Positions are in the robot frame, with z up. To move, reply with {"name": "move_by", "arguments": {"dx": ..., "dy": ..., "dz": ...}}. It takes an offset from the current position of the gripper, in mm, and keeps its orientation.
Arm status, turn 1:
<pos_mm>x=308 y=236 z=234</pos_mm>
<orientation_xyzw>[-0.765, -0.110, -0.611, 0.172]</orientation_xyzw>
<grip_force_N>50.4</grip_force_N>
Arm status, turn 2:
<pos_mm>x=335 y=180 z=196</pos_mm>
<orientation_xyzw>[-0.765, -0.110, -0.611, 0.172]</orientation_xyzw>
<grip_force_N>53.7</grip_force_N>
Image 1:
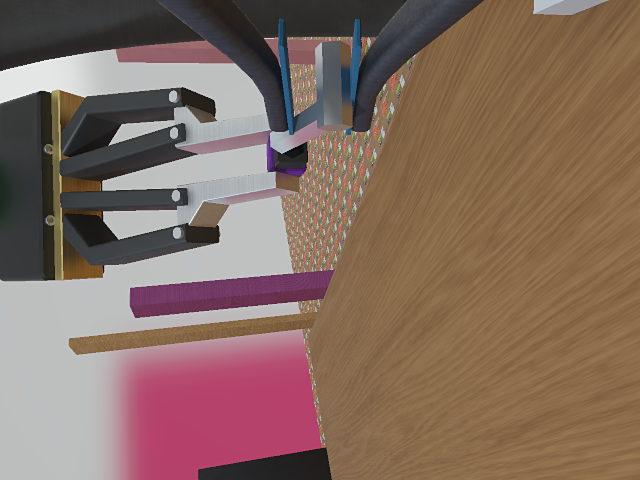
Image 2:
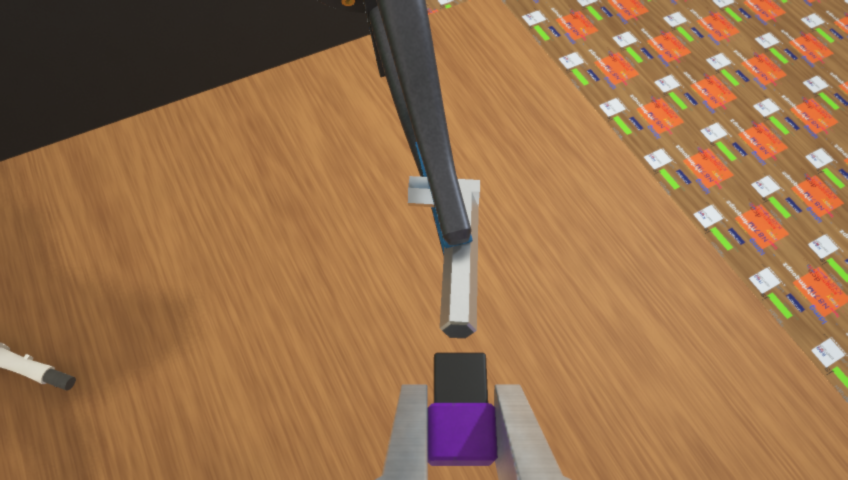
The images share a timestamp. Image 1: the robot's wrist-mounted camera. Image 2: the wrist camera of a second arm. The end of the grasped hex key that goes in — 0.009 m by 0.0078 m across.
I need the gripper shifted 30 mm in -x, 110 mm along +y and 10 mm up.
{"name": "move_by", "arguments": {"dx": -30, "dy": 110, "dz": 10}}
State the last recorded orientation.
[-0.765, -0.110, -0.611, 0.172]
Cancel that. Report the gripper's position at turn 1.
x=308 y=236 z=234
